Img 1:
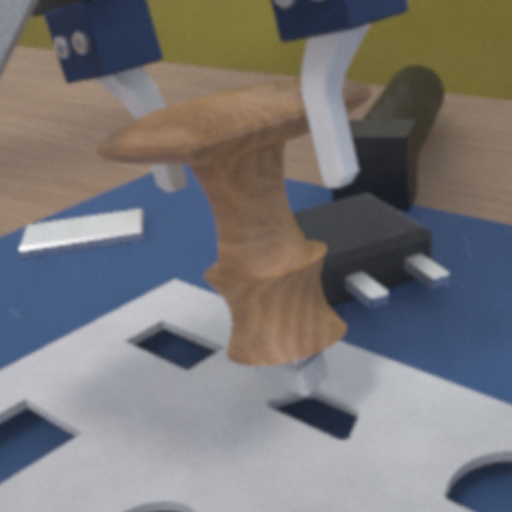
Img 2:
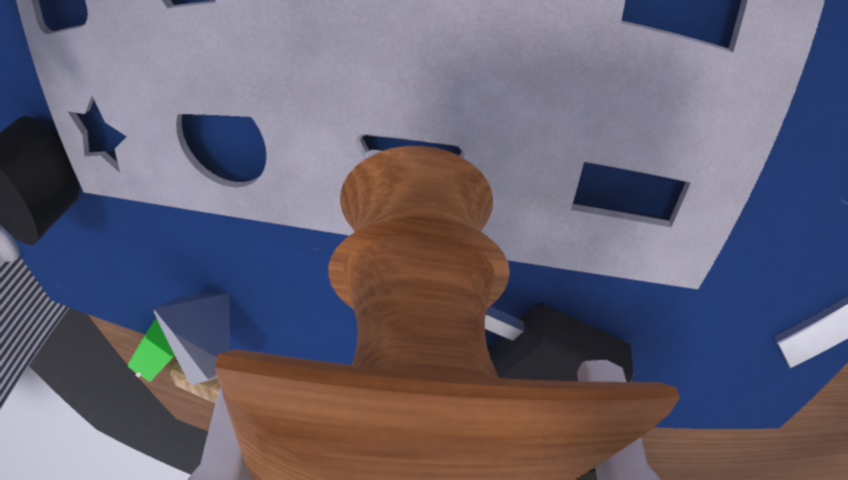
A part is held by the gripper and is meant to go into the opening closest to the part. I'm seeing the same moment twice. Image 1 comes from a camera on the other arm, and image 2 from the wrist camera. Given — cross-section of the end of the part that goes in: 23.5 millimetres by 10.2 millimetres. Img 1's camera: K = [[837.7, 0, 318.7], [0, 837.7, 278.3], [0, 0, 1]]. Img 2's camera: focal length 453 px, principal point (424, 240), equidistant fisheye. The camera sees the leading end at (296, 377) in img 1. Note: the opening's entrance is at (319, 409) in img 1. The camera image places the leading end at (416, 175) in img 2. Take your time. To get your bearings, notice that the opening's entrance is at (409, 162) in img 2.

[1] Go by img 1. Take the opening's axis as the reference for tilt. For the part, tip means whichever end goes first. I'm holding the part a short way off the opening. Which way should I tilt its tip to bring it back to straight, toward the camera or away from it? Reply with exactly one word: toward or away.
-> away

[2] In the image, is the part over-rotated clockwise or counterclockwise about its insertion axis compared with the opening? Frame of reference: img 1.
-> clockwise

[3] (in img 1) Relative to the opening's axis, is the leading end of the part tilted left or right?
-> right

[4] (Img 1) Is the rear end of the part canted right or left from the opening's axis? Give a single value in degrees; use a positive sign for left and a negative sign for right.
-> +8.2

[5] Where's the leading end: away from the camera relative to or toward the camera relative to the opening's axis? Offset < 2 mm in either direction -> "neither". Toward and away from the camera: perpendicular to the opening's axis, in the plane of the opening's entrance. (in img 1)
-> neither

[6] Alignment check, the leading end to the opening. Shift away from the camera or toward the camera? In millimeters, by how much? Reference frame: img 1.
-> toward, 1 mm
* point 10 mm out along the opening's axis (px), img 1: (316, 375)
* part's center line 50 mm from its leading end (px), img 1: (241, 176)
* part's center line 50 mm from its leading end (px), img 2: (423, 385)
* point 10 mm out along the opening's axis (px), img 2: (398, 185)
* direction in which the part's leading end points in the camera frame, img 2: [-0.03, -0.70, 0.72]
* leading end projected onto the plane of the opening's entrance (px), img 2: (424, 153)
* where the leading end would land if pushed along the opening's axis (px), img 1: (299, 410)
